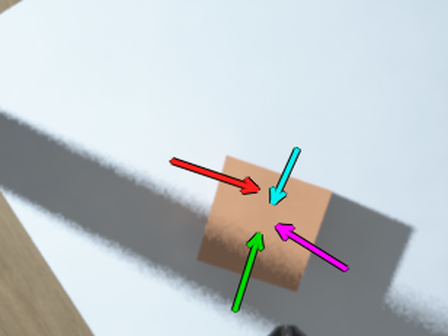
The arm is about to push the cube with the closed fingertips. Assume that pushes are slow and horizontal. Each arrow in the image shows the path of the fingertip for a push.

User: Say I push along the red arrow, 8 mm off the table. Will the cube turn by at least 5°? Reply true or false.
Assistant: true
